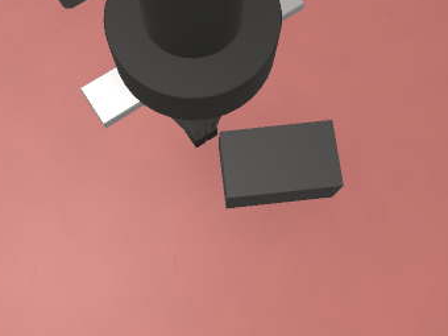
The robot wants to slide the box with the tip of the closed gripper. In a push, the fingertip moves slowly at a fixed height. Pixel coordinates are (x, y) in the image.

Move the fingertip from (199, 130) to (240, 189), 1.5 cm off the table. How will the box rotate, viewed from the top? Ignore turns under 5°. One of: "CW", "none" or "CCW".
CCW
